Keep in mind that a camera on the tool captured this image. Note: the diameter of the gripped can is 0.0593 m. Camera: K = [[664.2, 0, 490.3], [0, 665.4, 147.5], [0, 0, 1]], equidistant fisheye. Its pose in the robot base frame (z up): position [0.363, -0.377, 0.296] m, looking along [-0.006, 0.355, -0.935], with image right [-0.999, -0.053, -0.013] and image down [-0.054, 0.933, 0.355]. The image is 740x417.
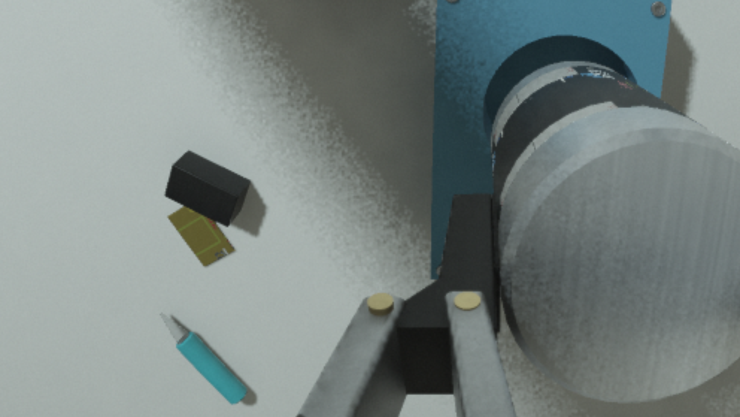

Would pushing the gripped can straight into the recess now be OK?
No. Swing the gripped can's rear end 4° left and 6° away from the camera, pivoting on its leading end. Then slide it straight in.

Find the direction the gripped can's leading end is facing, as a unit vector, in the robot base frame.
[0.02, 0.13, -0.99]

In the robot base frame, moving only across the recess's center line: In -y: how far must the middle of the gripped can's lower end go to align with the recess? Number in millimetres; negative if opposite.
1.3

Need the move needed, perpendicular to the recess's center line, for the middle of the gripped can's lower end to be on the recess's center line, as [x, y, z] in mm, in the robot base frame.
[1.2, -1.3, 0.0]

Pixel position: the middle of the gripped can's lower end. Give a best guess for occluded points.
x=573, y=142

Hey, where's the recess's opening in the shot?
x=563, y=114

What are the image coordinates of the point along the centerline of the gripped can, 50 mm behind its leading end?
x=596, y=182

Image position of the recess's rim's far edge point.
x=583, y=185

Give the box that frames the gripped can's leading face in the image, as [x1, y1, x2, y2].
[496, 66, 647, 215]

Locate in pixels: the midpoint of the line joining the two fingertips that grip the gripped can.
x=621, y=221

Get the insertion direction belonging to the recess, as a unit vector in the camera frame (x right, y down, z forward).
[0.01, -0.35, 0.93]

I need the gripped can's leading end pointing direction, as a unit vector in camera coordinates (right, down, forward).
[-0.02, -0.23, 0.97]

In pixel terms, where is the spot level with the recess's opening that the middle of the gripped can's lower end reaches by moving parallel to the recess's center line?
x=565, y=117
